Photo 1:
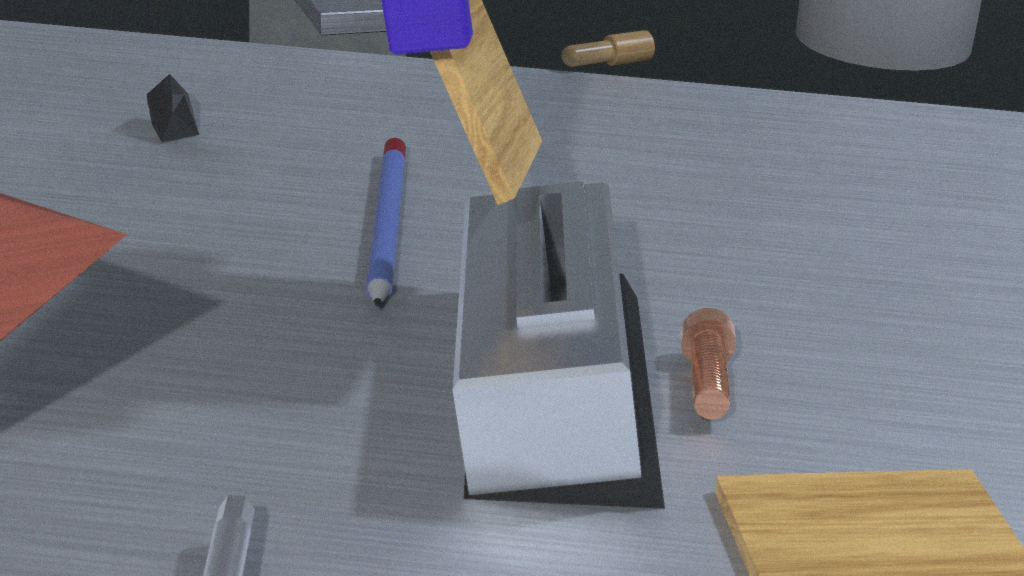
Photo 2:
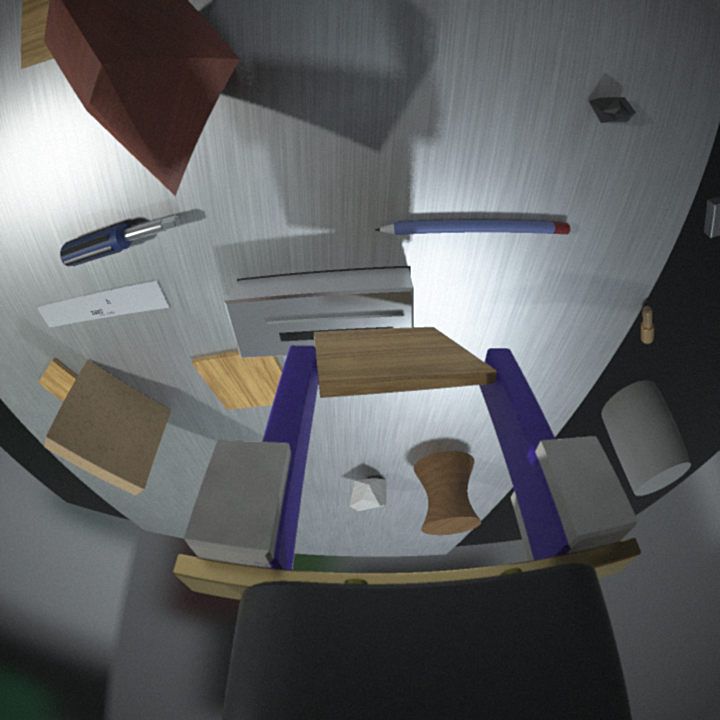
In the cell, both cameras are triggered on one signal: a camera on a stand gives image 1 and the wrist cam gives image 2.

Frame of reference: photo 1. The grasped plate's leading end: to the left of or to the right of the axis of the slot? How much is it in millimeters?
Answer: left, 5.8 mm

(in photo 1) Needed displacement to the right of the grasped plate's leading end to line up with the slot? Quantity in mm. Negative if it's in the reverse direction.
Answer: 5.8
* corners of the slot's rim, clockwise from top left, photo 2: (278,332), (393,326), (393,335), (280,341)
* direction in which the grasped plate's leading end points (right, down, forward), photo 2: [-0.15, -0.32, 0.94]
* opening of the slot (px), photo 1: (552,244)
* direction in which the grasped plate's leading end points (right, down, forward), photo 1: [0.40, 0.89, 0.23]
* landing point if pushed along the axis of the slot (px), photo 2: (375,321)
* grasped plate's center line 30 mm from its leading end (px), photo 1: (478,73)
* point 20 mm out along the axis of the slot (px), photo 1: (543,176)

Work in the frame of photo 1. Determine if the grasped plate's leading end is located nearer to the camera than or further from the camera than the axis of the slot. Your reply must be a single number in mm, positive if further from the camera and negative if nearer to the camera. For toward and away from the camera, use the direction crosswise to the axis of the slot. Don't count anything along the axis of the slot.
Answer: 24.0

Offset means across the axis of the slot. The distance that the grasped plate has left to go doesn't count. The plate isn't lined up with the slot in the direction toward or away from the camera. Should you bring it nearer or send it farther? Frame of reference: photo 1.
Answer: Nearer
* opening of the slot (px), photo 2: (335,334)
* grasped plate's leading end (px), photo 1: (521,171)

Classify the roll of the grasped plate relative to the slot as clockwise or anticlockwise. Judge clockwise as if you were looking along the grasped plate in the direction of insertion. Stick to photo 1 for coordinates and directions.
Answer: clockwise
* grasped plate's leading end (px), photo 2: (375,333)

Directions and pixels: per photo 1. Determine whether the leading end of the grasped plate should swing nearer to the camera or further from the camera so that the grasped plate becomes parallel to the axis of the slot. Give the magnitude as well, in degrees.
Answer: further, 12°

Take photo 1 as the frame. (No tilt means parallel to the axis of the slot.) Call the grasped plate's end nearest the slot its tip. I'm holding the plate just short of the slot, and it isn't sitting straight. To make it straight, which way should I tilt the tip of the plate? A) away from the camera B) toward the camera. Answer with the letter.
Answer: A
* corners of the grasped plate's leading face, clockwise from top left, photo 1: (527,147), (542,141), (514,198), (497,205)

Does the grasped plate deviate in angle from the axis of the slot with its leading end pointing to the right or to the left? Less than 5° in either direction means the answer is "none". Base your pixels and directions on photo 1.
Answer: right

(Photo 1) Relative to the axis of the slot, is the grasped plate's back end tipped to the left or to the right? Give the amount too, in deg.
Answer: left, 16°
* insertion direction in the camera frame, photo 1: [0.12, 0.89, 0.44]
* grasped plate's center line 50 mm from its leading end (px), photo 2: (397,362)
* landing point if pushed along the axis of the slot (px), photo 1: (526,211)
